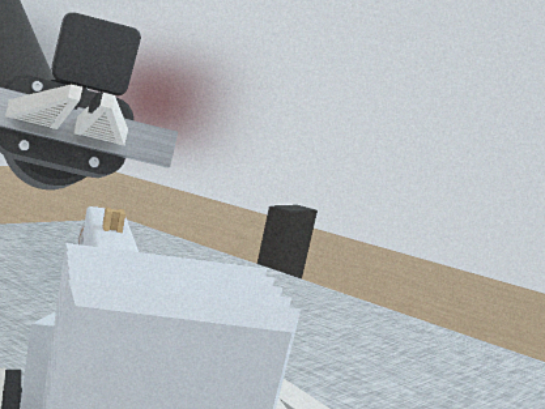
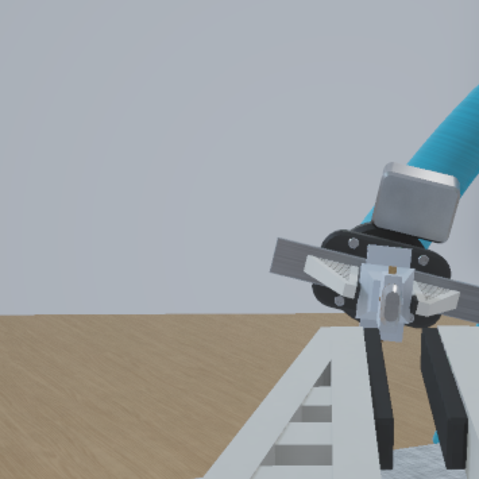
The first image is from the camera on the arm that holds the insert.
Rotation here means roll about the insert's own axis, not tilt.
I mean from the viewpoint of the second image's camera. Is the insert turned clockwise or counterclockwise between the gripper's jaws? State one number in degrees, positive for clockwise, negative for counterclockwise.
-8
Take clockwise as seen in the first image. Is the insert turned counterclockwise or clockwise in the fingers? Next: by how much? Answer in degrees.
8° clockwise
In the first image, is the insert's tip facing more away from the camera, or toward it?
Away
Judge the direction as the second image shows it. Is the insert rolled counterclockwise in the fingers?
Yes
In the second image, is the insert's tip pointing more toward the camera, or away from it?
Toward
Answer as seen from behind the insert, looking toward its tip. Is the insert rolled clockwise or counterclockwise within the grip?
Clockwise
